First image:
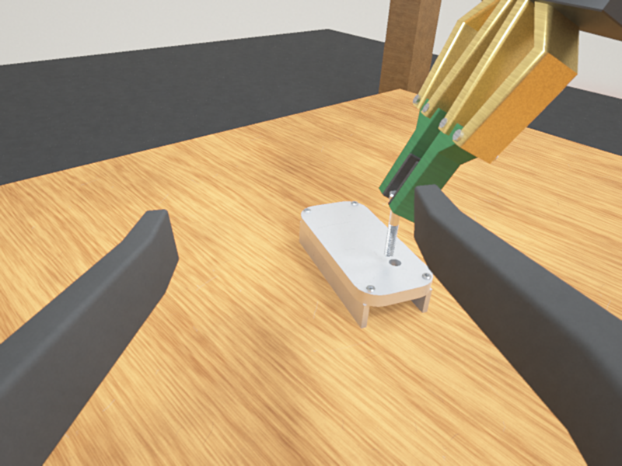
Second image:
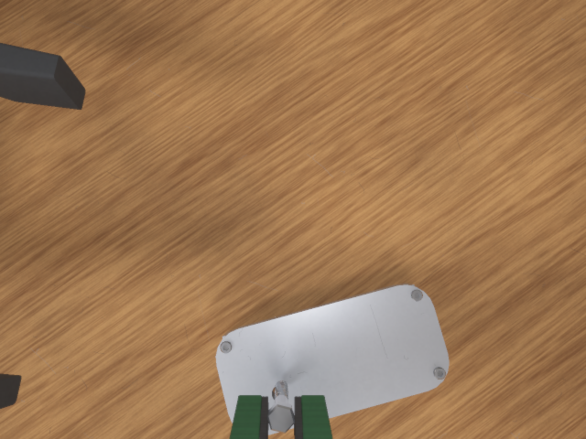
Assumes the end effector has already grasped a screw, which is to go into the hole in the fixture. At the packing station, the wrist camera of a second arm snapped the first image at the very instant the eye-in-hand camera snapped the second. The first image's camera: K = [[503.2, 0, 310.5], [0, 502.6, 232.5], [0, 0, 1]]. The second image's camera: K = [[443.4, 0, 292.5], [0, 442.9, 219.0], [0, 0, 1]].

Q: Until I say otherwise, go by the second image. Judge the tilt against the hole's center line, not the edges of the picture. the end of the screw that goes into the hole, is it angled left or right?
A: left
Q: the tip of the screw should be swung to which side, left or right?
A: right
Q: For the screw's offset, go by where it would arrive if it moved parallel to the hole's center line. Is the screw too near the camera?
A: Yes
